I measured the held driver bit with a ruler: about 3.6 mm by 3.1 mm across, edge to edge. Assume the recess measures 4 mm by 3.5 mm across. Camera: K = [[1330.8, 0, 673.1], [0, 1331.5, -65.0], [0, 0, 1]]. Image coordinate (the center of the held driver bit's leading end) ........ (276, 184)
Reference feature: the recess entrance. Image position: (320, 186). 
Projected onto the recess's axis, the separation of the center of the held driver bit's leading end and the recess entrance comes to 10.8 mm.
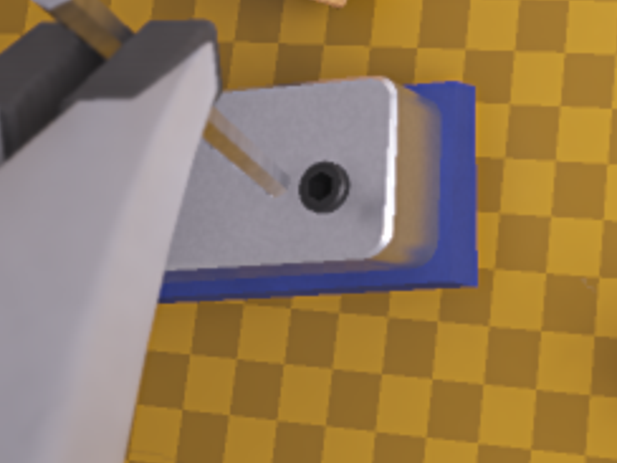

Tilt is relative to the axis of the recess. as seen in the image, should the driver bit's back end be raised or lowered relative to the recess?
it should be lowered.
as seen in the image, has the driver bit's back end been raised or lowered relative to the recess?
it's been raised.
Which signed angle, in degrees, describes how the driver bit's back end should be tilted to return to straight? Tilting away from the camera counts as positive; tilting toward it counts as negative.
+13.9°
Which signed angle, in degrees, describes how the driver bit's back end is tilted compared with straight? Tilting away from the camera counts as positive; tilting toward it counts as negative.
-13.9°
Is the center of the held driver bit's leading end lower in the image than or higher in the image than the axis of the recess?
lower
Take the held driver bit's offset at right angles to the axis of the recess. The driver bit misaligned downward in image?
Yes
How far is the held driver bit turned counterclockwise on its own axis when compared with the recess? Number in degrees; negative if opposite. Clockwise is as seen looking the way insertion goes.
0.0
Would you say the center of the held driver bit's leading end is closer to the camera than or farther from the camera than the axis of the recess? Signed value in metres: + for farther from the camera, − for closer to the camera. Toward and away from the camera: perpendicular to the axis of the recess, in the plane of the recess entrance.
-0.0003
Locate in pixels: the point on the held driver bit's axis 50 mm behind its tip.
(137, 62)
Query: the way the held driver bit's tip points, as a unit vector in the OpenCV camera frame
[-0.02, 0.39, 0.92]
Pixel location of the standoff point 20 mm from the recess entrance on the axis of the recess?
(238, 162)
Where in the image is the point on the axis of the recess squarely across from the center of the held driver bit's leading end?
(278, 173)
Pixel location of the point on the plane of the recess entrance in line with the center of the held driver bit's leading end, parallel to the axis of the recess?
(319, 196)
